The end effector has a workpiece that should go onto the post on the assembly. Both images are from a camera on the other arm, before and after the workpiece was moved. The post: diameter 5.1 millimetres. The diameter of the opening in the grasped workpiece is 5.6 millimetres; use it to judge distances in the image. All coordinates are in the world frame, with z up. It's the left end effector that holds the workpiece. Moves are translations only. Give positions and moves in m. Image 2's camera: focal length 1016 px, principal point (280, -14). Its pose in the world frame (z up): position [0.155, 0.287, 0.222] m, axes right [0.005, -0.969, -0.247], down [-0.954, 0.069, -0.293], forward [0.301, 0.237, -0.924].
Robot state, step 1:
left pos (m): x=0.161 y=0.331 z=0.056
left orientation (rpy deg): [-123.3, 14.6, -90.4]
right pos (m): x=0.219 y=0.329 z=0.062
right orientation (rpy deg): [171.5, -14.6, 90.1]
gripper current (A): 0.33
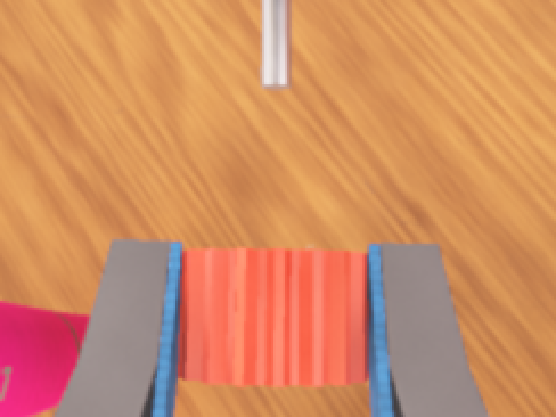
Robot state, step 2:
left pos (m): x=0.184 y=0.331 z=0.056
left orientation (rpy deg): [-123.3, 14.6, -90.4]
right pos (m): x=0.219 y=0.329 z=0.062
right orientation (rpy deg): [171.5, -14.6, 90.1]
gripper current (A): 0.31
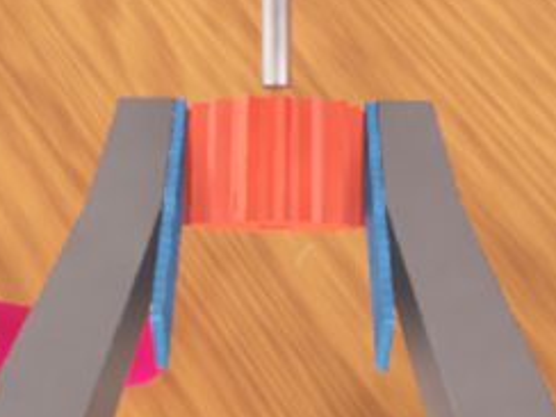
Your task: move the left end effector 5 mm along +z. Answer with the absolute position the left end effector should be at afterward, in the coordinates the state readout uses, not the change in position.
x=0.184 y=0.331 z=0.061
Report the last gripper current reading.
0.31 A
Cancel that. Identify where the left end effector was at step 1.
x=0.161 y=0.331 z=0.056
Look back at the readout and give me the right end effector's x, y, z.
x=0.219 y=0.329 z=0.062
